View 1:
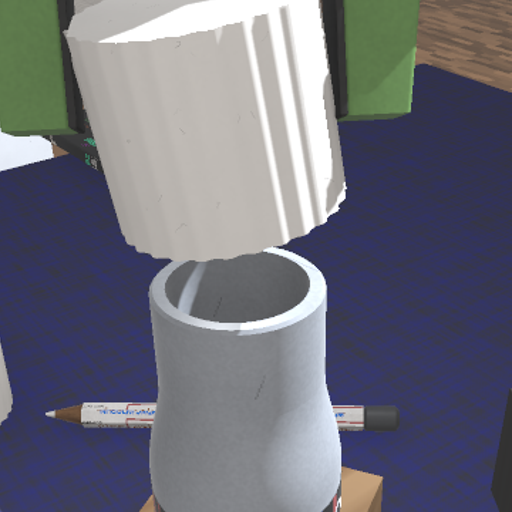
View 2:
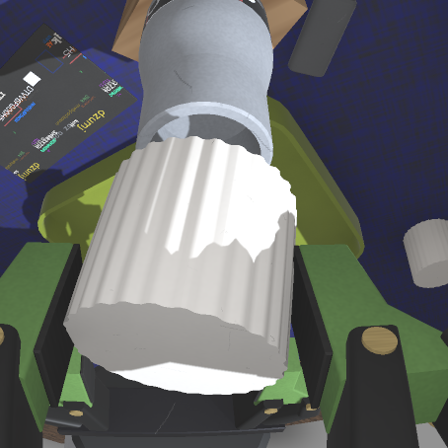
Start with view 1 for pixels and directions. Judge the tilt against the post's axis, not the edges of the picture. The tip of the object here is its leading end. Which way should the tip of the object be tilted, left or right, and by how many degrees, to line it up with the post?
Left, 8.7 degrees
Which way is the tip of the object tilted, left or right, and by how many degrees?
Right, 8.7 degrees
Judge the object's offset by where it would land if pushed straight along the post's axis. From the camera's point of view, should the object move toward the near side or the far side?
Toward the near side.
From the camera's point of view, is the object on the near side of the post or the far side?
The far side.
